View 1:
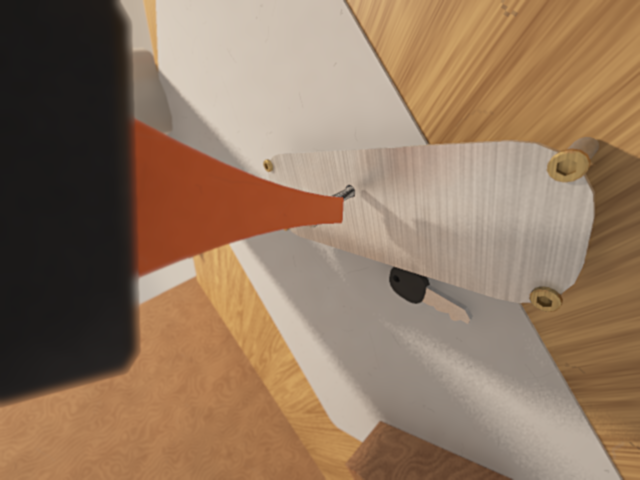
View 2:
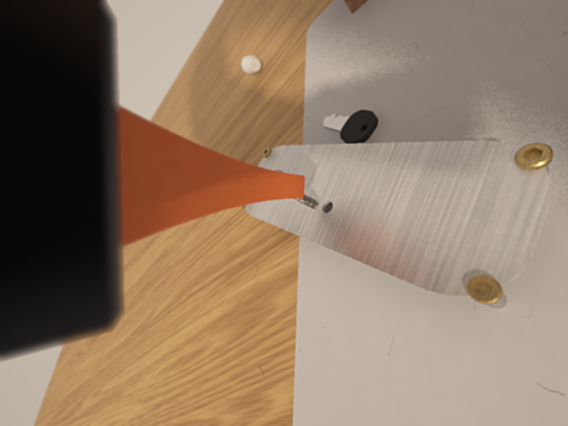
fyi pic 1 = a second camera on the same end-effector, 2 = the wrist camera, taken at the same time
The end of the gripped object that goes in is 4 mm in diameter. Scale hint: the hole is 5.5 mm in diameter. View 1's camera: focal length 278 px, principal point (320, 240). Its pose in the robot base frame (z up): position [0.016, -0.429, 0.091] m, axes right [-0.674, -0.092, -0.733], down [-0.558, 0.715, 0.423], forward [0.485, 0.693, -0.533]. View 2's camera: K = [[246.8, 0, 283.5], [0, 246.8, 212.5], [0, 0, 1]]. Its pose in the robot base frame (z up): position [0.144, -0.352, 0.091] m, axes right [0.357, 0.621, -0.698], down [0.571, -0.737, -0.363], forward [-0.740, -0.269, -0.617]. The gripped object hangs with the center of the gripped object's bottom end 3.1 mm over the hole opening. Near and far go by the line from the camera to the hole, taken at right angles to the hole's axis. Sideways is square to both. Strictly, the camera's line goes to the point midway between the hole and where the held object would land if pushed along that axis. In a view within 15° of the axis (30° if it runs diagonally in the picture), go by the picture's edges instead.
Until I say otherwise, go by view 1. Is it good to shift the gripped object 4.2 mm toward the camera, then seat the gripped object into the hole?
Not yet. That move goes the wrong way. Tilt the gripped object's back end 4° away from the camera, pivoting on its tip. Shift the gripped object 4.2 mm away from the camera. Then push it straight in.
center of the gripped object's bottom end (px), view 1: (351, 191)
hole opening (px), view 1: (350, 191)
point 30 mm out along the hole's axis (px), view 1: (291, 220)
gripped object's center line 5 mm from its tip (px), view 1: (343, 195)
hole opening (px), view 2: (327, 206)
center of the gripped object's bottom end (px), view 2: (315, 205)
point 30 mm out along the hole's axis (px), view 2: (276, 174)
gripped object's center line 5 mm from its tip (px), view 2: (307, 200)
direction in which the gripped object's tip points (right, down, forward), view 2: [0.74, 0.37, 0.56]
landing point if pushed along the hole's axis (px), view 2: (319, 208)
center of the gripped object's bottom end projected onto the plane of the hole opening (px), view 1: (357, 188)
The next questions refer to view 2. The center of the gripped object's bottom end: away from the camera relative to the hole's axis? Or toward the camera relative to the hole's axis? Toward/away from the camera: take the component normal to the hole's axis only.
away
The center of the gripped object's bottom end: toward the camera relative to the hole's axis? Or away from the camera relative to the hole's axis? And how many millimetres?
away, 3.6 mm
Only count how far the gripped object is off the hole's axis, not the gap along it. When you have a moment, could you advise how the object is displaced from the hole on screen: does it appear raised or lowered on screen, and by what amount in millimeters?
Lowered, 2.2 mm
